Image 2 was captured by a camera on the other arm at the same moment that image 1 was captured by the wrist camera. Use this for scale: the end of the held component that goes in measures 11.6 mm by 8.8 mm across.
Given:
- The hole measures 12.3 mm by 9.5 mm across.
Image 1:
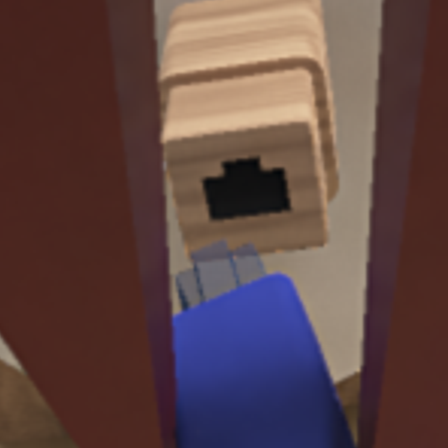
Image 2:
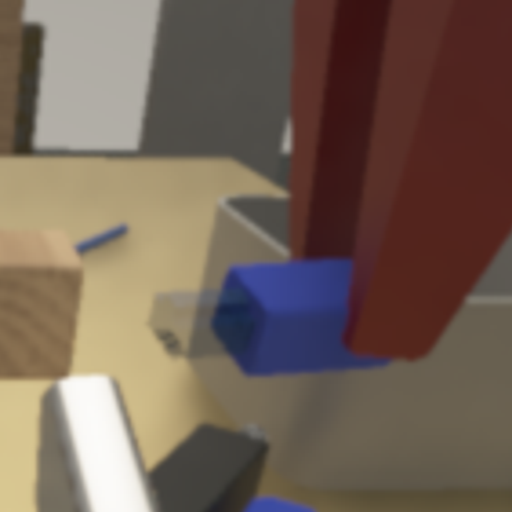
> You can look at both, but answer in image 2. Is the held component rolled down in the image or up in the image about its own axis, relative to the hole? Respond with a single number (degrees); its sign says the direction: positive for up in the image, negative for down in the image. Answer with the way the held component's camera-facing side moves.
-12

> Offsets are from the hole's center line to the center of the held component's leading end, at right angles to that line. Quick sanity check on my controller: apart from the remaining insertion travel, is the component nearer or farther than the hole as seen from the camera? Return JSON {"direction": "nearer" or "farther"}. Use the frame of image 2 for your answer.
{"direction": "nearer"}

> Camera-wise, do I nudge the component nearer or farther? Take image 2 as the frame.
farther

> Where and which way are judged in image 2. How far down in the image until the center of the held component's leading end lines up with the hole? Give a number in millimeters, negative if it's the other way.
-3.3

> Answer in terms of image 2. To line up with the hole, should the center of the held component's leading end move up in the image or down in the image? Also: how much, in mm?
up, 3.3 mm

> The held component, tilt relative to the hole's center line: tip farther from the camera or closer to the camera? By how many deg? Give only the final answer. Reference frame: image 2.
closer, 10°

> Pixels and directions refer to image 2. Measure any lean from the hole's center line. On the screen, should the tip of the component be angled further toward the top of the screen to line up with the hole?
Yes

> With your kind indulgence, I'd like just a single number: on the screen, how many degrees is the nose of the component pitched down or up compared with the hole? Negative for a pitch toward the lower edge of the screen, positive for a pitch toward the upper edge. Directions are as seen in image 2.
-4°

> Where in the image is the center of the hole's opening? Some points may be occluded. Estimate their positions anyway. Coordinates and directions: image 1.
[246, 194]

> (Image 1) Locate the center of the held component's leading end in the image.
[222, 276]

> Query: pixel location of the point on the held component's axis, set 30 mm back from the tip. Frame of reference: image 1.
[257, 408]

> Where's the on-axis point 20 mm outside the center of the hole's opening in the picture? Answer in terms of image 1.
[242, 271]

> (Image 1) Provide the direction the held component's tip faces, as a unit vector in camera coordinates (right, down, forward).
[-0.17, -0.63, 0.75]

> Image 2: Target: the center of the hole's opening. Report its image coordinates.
[67, 305]

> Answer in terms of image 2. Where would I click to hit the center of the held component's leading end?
[162, 326]

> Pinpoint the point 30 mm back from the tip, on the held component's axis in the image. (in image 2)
[310, 316]

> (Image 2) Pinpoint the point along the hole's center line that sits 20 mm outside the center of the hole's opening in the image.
[175, 307]

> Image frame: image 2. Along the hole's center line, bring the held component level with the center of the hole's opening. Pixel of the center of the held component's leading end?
[69, 324]

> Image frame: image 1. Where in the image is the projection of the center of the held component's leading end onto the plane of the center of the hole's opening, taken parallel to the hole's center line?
[227, 211]
